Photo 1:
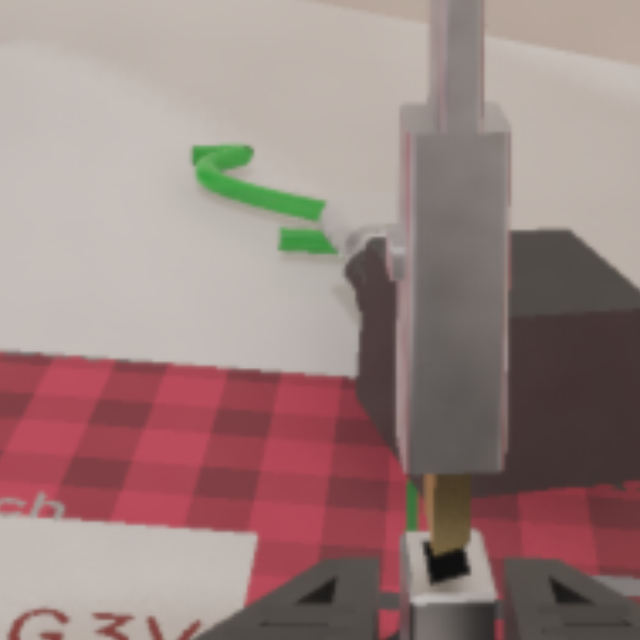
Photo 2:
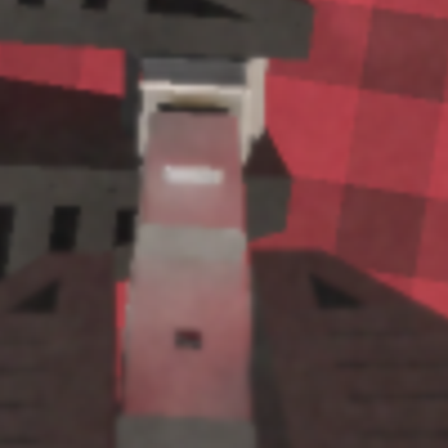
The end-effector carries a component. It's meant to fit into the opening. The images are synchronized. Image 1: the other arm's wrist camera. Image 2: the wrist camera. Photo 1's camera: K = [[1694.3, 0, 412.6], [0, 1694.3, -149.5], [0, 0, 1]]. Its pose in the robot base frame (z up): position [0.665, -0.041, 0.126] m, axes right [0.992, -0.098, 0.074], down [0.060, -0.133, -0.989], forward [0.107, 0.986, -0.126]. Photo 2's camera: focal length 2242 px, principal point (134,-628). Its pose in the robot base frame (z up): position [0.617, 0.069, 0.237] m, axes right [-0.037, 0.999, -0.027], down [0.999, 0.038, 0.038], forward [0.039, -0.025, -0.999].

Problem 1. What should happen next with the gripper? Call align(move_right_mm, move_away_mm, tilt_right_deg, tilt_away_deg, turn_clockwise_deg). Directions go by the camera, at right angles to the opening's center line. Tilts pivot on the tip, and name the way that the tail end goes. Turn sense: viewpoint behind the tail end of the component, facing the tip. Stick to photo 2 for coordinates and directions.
align(0.0, 0.0, 0, 0, 0)
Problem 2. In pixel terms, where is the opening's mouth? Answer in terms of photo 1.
(446,561)
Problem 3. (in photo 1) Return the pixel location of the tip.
(447,534)
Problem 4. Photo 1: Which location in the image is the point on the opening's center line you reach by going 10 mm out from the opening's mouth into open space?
(449,430)
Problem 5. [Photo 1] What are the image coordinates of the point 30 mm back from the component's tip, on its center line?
(454,129)
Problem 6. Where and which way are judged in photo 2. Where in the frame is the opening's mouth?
(192,124)
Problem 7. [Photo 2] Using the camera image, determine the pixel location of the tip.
(192,133)
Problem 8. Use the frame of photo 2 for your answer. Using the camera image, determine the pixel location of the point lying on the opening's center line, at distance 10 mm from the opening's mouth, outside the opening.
(191,166)
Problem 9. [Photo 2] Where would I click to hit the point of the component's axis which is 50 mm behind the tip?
(185,410)
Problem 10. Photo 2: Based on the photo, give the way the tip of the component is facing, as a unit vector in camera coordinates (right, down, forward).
[0.03, 0.03, 1.00]
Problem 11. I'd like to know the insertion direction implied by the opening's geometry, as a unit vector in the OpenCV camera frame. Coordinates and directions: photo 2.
[0.03, 0.02, 1.00]
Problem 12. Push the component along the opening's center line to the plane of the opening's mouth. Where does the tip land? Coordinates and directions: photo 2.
(192,125)
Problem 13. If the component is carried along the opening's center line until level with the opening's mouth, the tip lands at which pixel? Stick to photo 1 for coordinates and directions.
(447,561)
